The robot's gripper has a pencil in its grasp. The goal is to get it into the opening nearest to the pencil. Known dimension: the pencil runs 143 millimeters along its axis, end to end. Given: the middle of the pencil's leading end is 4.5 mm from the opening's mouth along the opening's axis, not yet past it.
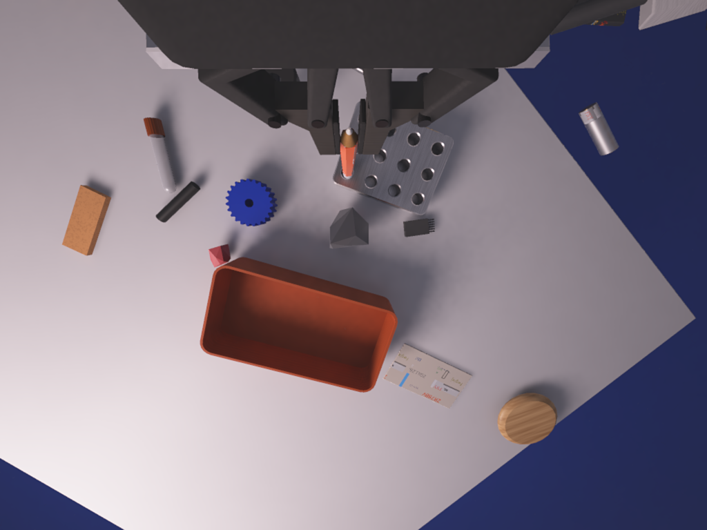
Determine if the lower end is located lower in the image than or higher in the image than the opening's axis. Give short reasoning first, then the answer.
Lower end at (348, 173), opening at (347, 172)
Gap along the axis ≈ 4.5 mm
Pushed straight in, it lands at (348, 174)
Its miss has a component of 1.8 px toward the bottom of the picture
Scale that way ≈ 1.11 px/mm
Offset = 1.8 / 1.11 = 1.6 mm
So: lower
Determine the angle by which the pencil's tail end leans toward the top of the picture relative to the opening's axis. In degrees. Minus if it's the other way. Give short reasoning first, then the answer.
Lower end at (348, 173)
50 mm back along its center line: (348, 165)
If it were straight, that would be at (348, 165)
The difference has a component of 0.0 px toward the bottom of the picture
At about 1.42 px/mm, that's 0.0 / 1.42 = 0.0 mm
Its tail end leans asin(0.0 / 50) = 0° that way
So: 0
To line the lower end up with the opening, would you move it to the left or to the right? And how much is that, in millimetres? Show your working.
Lower end at (348, 173), opening at (347, 172)
Gap along the axis ≈ 4.5 mm
Pushed straight in, it lands at (348, 174)
Its miss has a component of 1.0 px to the right
Scale that way ≈ 1.05 px/mm
Offset = 1.0 / 1.05 = 1.0 mm
So: left, 1.0 mm
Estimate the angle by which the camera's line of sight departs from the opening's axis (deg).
7°
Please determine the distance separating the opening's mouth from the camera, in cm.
26.1 cm
